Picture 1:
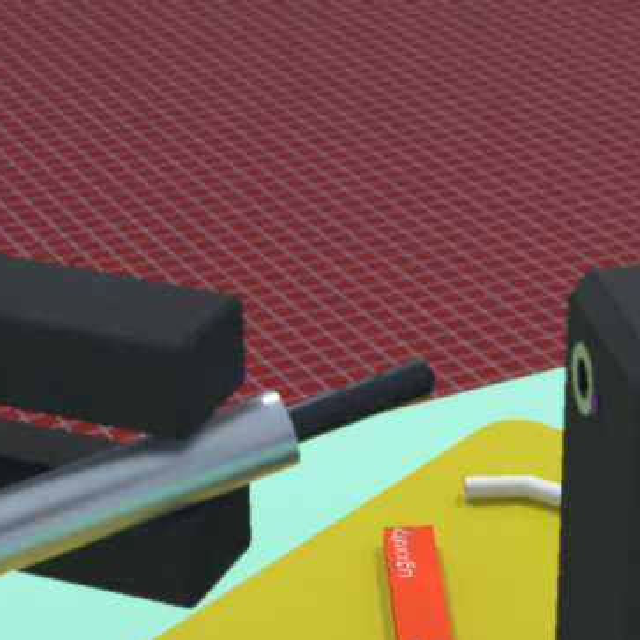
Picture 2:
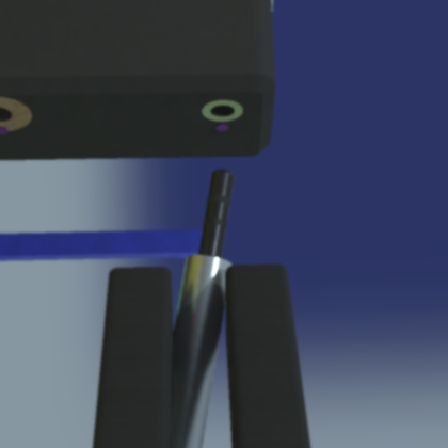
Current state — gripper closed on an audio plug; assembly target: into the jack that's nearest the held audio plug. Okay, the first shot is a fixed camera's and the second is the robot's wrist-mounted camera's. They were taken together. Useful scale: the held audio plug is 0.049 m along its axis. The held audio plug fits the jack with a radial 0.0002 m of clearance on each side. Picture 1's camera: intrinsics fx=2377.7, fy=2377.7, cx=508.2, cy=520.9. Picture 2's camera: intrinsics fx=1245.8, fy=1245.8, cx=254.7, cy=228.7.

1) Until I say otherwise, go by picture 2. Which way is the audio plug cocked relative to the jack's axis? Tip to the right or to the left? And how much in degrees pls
right, 11°
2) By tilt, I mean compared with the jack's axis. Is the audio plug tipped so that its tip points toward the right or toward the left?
Its tip points toward the right.
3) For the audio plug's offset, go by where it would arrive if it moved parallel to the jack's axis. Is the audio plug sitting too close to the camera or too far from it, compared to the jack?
Too close
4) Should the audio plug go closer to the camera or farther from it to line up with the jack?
Farther
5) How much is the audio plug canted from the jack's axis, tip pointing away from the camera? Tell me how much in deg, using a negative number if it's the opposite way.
-10
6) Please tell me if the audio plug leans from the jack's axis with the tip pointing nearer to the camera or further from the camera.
nearer
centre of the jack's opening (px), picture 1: (582, 378)
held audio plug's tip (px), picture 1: (429, 374)
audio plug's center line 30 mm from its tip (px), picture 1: (111, 491)
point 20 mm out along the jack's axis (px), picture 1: (361, 400)
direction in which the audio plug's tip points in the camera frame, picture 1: [0.89, -0.35, 0.28]
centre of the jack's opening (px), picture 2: (222, 110)
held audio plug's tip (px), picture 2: (223, 171)
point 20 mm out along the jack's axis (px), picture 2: (226, 225)
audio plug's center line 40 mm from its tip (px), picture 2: (179, 437)
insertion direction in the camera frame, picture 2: [-0.04, -0.91, 0.42]
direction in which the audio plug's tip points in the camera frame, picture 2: [0.15, -0.96, 0.25]
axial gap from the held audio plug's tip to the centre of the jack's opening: 13.0 mm
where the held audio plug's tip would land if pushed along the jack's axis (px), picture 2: (221, 97)
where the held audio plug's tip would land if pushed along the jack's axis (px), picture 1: (570, 361)
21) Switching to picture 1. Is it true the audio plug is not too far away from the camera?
No
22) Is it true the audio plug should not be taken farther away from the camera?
Yes
